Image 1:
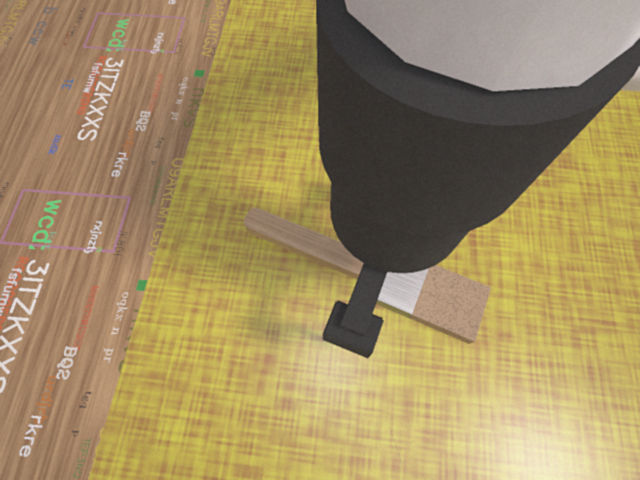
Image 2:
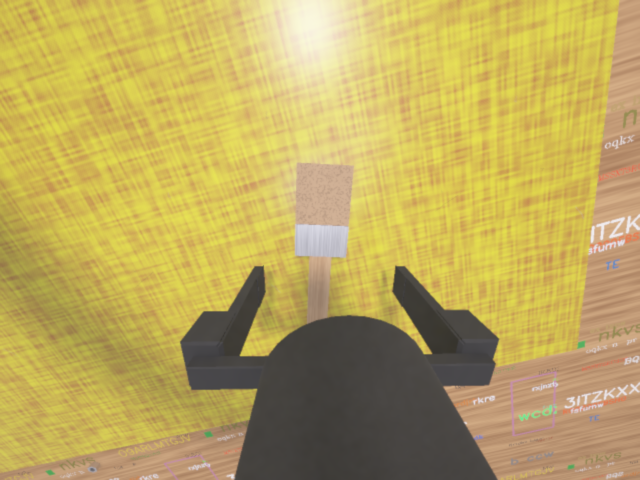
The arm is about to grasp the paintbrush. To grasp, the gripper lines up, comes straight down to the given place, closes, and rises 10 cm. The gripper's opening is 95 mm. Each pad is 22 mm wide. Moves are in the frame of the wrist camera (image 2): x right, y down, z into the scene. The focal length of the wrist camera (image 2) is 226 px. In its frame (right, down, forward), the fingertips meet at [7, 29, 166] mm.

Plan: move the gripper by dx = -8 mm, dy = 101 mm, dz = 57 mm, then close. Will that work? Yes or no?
No
